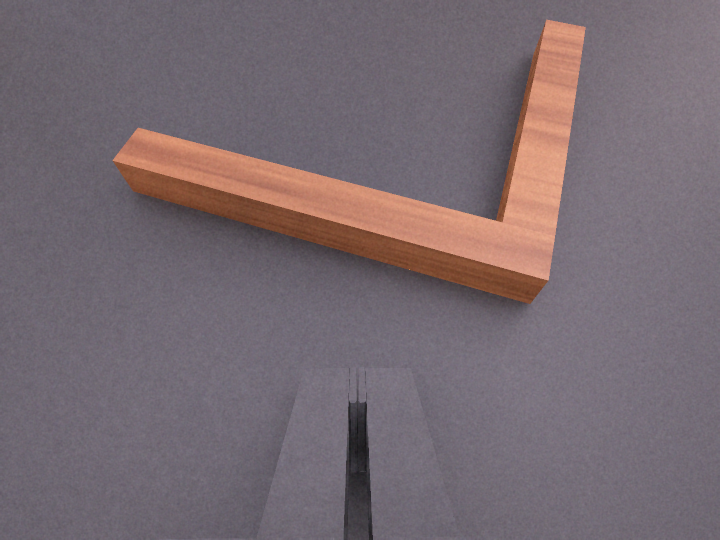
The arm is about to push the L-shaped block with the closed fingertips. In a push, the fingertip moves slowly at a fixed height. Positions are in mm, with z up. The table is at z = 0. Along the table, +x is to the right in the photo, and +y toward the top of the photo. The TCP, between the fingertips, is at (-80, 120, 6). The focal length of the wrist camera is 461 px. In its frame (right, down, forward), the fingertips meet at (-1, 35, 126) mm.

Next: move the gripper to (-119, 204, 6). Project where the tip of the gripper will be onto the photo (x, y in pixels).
(250, 164)

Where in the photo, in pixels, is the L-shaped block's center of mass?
(424, 173)

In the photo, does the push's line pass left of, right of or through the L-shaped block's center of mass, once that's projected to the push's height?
Left of it

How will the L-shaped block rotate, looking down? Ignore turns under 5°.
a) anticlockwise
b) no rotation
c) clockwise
c
